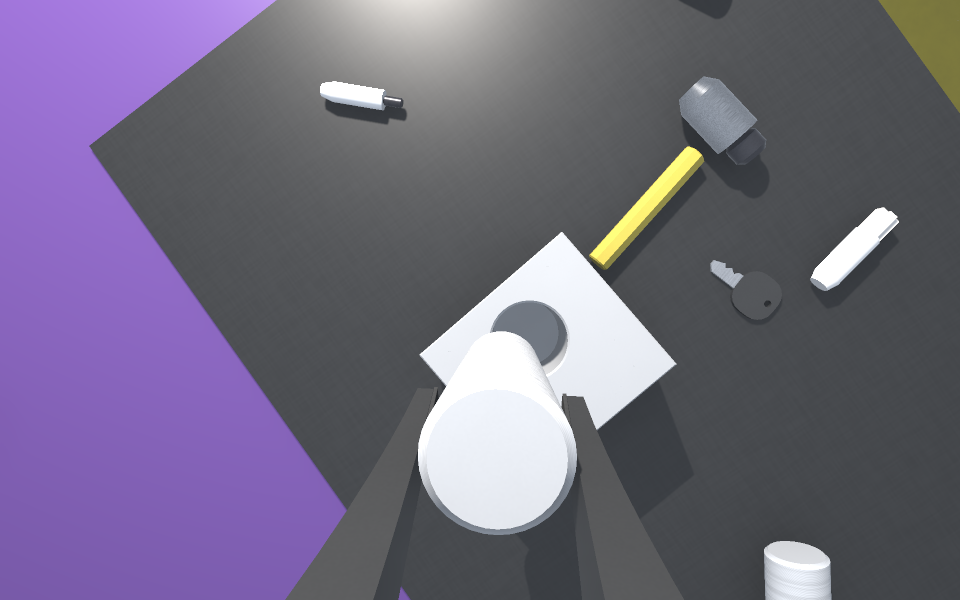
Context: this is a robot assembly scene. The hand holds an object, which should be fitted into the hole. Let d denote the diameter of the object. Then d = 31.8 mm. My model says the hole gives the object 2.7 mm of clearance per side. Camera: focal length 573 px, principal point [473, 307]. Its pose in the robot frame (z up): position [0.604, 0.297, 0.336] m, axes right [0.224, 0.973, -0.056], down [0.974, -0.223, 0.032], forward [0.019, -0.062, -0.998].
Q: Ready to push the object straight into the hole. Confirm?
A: No. Move the object 13.3 mm to the right and 8.5 mm toward the top of the picture. Then push it straight in.

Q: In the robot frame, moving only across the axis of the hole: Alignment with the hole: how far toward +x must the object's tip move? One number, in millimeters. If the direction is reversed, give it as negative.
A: -5.3

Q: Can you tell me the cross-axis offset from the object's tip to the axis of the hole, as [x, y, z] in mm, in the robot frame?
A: [-5.3, 14.9, 0.0]

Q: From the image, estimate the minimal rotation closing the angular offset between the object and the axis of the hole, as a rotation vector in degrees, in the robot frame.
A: [0, 0, 0]

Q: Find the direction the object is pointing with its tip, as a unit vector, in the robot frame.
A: [0.00, 0.00, -1.00]

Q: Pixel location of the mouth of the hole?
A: [529, 340]

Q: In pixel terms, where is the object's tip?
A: [501, 368]

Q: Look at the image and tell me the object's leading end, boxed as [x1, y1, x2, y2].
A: [468, 335, 534, 401]

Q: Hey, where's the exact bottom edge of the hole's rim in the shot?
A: [529, 378]

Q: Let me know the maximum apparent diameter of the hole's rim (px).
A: 77

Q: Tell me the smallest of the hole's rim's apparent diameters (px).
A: 76

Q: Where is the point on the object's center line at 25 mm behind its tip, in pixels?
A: [500, 377]

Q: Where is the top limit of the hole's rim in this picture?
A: [529, 302]

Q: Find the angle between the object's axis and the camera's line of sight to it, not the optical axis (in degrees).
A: 8

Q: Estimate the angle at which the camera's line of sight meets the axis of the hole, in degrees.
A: 6

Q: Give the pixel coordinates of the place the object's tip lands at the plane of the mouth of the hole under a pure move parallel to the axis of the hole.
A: [501, 358]

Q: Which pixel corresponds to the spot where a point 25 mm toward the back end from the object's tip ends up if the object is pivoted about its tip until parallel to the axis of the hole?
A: [500, 377]

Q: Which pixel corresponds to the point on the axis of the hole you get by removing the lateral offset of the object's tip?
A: [533, 348]
